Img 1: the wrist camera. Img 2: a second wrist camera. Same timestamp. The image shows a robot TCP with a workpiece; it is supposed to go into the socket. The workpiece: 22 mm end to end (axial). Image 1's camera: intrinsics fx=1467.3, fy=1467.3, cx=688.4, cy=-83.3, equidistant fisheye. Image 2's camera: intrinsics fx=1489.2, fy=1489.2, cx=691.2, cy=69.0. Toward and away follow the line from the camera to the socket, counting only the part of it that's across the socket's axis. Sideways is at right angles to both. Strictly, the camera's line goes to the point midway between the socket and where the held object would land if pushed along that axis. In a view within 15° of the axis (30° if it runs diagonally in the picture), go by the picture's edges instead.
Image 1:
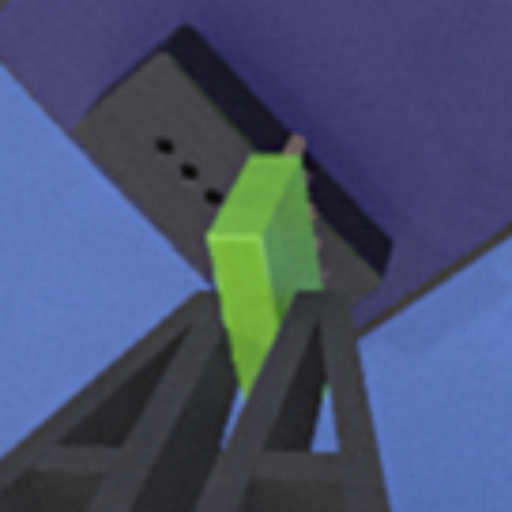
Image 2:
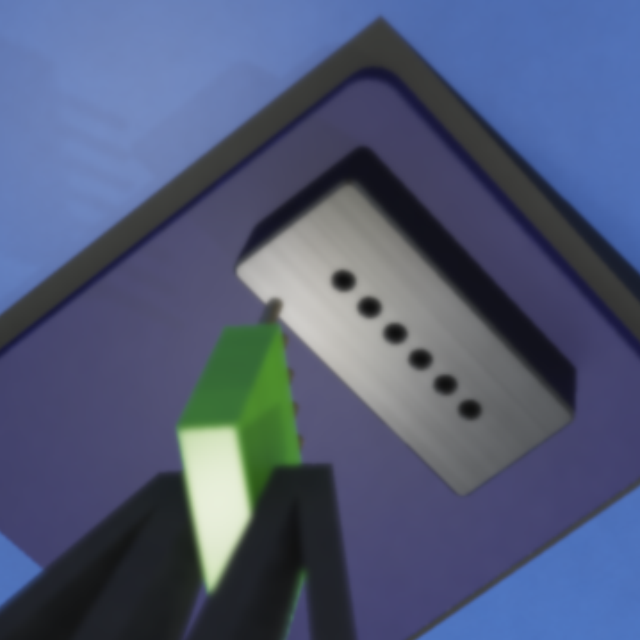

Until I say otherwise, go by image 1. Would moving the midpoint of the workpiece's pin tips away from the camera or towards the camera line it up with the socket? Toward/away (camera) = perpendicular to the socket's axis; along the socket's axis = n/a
away
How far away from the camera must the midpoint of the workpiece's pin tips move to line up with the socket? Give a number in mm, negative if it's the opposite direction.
6.0
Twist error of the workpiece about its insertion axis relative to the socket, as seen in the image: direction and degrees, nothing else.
clockwise 35°
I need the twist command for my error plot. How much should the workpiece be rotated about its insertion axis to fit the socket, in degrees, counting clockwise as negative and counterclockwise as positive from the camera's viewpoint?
35°
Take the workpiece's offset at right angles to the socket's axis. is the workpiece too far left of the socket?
no
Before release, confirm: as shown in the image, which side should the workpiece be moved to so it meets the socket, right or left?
Left
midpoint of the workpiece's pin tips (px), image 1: (310, 225)
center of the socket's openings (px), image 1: (224, 211)
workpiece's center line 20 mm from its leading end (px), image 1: (262, 341)
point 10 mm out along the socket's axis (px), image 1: (197, 263)
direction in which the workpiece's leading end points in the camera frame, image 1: [-0.03, -0.29, 0.96]
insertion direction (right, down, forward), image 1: [-0.02, -0.31, 0.95]
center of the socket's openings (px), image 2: (407, 346)
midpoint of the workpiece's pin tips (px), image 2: (288, 390)
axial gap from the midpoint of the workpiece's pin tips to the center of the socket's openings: 4.8 mm
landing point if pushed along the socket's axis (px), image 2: (299, 362)
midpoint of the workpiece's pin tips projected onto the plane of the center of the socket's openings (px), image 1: (320, 201)
